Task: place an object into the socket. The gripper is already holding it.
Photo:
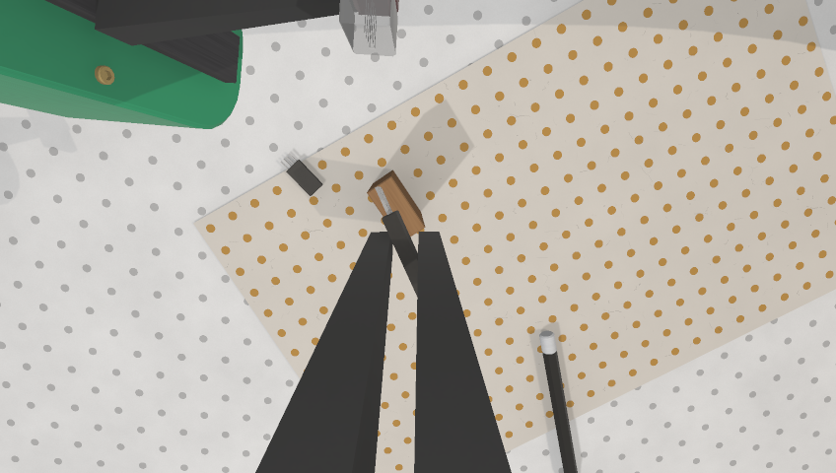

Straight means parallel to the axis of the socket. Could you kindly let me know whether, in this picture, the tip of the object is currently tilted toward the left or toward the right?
The tip is tilted toward the left.

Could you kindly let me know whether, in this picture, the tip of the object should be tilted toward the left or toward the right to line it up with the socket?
The tip should be tilted toward the right.

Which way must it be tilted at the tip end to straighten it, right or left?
right

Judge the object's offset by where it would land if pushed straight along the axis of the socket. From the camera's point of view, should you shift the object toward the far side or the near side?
The near side

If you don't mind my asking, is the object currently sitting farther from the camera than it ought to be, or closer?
farther

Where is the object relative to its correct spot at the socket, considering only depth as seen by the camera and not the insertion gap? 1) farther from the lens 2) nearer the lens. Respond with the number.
1

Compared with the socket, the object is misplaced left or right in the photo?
Right

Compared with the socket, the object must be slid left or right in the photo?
Left
